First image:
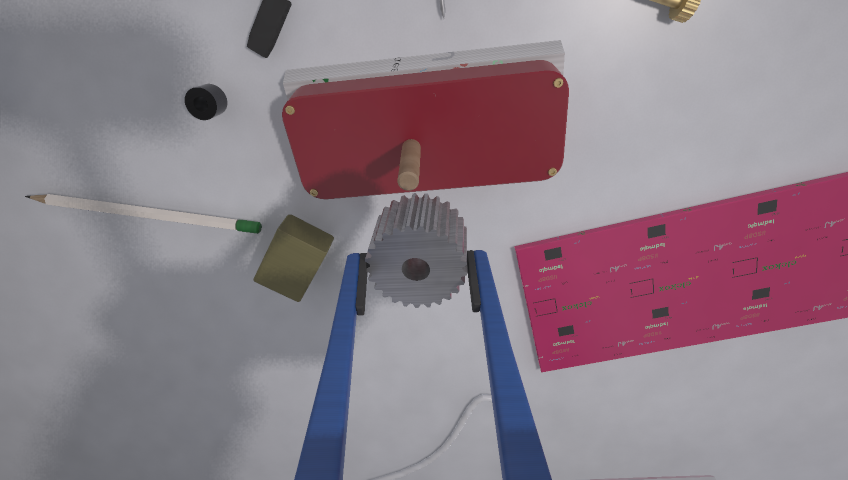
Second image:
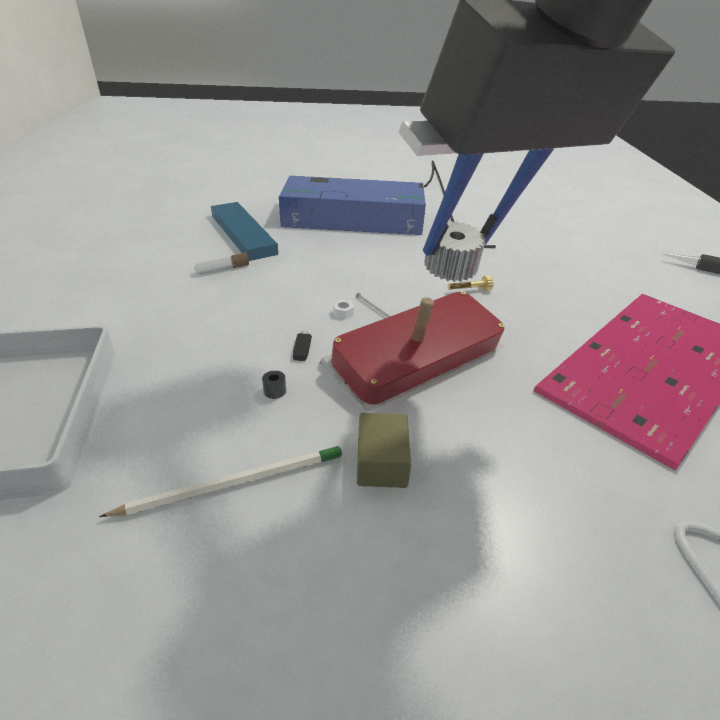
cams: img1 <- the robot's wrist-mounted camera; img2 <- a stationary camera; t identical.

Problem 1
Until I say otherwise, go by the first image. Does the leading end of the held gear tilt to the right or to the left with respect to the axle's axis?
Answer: Right
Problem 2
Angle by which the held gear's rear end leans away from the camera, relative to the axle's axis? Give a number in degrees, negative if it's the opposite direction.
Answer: -2
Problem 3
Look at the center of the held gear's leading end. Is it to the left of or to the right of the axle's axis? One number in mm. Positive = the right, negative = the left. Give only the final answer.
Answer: 6.6
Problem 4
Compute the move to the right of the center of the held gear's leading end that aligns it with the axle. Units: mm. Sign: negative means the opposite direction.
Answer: -6.6
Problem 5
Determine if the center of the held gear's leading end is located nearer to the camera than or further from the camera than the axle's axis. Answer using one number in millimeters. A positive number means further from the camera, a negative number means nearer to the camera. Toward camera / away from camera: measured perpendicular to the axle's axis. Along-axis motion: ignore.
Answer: 4.6
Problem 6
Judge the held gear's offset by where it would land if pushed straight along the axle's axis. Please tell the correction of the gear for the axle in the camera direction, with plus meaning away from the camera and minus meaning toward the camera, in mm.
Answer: -4.6 mm
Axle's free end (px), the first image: (408, 182)
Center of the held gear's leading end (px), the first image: (421, 233)
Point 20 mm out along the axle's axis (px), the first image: (405, 206)
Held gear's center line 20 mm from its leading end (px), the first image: (416, 265)
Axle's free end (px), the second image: (427, 300)
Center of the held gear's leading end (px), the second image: (450, 265)
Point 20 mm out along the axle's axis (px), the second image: (434, 277)
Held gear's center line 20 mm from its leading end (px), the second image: (456, 238)
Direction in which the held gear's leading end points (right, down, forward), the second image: [-0.05, 0.70, 0.71]
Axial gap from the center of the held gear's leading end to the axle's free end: 31.0 mm
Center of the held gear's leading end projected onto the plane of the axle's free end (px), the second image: (439, 303)
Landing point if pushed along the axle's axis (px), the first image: (422, 192)
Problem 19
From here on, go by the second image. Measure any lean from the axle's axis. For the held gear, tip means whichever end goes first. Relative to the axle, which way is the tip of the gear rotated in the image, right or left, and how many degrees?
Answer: Right, 4 degrees
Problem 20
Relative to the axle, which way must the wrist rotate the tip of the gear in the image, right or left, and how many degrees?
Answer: Left, 4 degrees
